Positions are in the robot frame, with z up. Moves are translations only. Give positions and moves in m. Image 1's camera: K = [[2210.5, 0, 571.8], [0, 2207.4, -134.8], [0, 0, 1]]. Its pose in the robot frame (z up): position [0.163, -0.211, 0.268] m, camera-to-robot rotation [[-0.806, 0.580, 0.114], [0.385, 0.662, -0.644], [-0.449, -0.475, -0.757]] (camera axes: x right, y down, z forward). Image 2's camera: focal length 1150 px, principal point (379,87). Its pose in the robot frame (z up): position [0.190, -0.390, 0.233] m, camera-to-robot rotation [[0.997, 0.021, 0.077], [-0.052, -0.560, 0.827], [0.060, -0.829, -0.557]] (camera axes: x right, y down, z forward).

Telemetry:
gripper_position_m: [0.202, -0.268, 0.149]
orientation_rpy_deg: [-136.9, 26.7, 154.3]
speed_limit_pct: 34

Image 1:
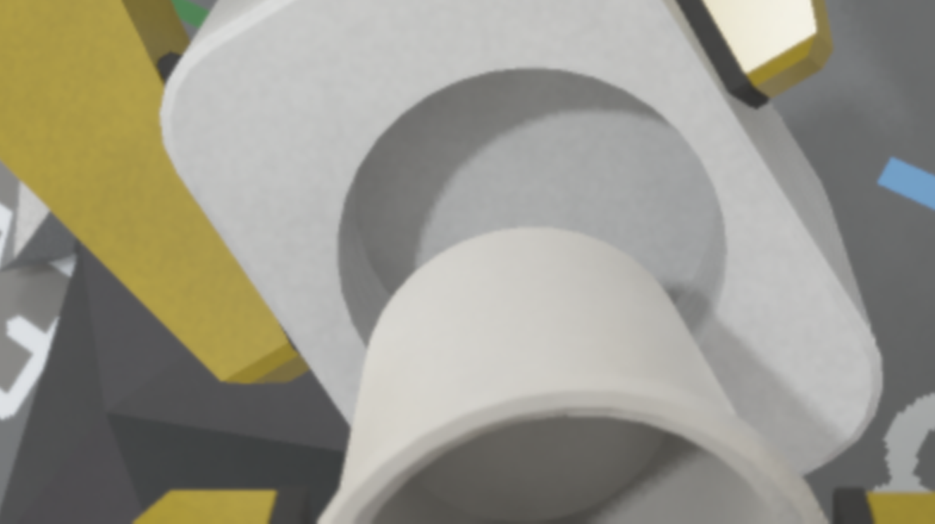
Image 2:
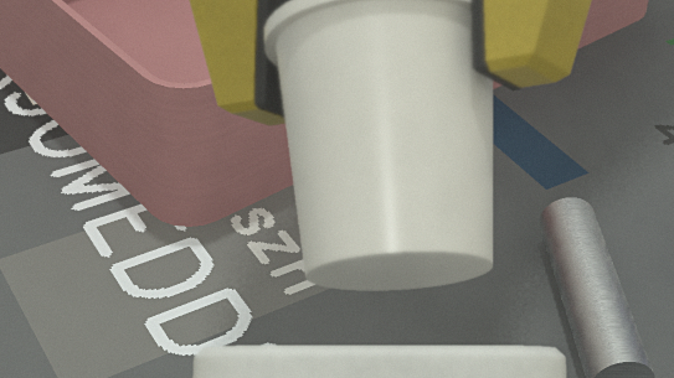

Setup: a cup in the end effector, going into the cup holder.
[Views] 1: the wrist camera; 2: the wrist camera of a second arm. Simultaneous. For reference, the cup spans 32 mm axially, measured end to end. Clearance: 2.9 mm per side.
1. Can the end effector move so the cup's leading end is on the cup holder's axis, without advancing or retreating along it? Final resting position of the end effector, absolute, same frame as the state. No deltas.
[0.199, -0.271, 0.152]

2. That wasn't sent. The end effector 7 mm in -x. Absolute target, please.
[0.195, -0.268, 0.149]
